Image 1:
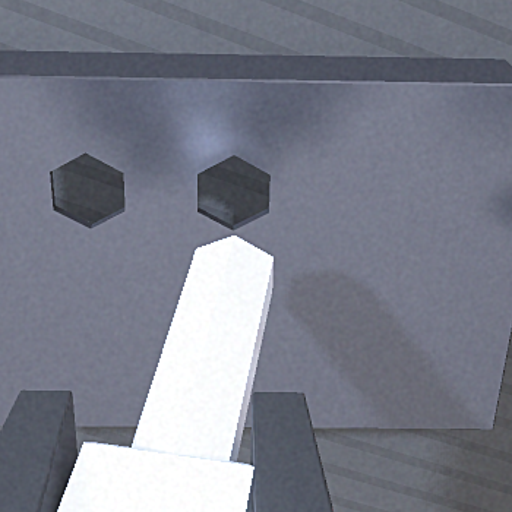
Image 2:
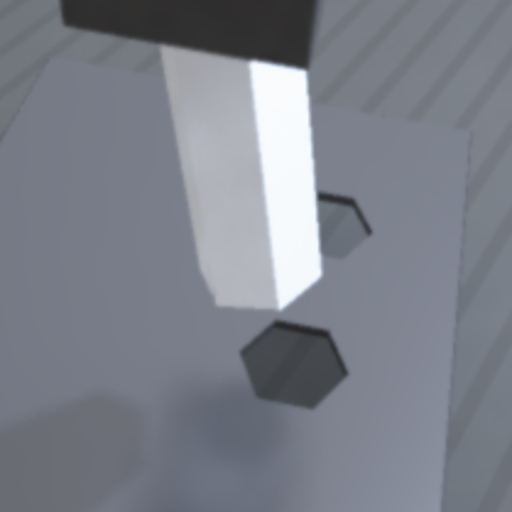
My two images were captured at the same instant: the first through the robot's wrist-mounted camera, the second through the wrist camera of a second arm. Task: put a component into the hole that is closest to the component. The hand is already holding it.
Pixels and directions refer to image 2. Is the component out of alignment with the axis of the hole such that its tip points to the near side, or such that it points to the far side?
Near side
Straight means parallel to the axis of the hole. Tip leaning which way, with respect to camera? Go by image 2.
Toward the camera.
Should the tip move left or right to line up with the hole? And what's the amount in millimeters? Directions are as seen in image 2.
6.3 mm right
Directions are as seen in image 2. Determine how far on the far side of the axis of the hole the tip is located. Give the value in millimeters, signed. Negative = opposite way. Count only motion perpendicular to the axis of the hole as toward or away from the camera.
0.3
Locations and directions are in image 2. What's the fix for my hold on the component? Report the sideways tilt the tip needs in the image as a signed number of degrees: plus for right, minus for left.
-10°
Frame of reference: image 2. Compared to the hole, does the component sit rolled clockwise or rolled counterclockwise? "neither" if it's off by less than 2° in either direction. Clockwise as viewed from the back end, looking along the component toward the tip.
neither
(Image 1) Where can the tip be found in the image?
(234, 270)
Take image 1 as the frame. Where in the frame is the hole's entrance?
(233, 193)
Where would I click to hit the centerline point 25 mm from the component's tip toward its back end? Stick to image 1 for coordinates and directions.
(207, 371)
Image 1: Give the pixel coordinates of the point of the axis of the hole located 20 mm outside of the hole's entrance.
(233, 241)
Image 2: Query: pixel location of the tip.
(259, 272)
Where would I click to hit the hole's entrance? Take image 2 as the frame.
(293, 363)
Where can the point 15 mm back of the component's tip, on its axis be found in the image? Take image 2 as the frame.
(247, 175)
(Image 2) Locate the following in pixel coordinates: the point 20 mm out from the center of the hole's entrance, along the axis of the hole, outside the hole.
(307, 277)
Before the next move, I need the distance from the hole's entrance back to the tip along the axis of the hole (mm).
19.5
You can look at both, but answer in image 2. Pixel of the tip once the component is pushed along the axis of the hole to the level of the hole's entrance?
(251, 356)
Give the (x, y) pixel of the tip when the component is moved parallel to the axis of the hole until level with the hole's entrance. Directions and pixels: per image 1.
(234, 221)
